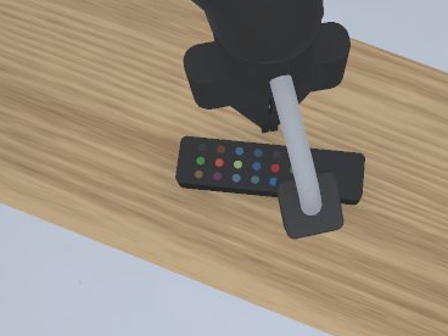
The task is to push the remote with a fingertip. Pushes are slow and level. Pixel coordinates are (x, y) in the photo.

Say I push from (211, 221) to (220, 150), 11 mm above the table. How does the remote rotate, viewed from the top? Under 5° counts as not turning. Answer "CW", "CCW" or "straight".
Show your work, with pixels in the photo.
In the photo, it goes mostly up.
The center of mass is at (270, 170).
The push's line passes left of the center of mass.
Pushing up, left of the center of mass, turns it clockwise.
Answer: CW
